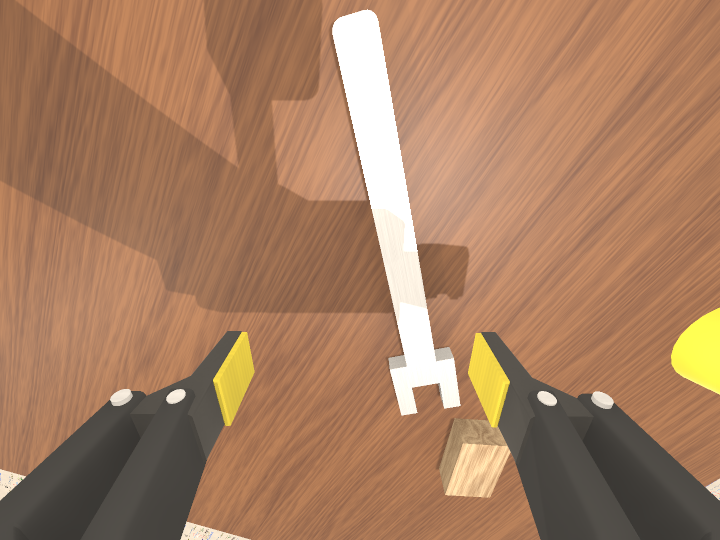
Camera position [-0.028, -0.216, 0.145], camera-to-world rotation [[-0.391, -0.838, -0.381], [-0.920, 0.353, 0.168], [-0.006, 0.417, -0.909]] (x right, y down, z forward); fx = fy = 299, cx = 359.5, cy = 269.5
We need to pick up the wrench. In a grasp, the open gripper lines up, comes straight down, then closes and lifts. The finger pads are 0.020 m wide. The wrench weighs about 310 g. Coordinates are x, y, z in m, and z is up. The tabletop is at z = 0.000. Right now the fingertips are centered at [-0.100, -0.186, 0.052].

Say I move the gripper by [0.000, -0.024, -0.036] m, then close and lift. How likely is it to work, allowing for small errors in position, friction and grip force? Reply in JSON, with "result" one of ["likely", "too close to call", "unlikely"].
{"result": "unlikely"}

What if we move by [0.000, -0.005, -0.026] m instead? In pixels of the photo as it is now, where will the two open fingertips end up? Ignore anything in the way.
[279, 311] and [462, 312]

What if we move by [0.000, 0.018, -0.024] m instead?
[236, 329] and [417, 330]

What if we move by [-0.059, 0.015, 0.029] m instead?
[273, 525] and [496, 526]

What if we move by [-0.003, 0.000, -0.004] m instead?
[258, 352] and [469, 353]
